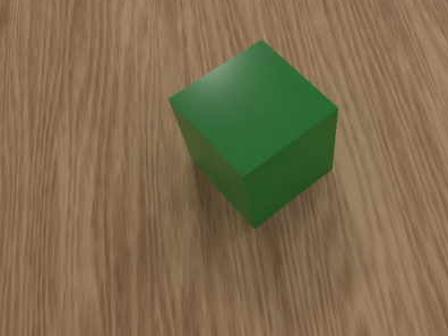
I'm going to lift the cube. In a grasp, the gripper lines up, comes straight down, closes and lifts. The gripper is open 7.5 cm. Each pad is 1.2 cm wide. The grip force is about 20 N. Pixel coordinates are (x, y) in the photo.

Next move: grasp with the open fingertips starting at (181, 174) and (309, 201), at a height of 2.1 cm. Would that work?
No.
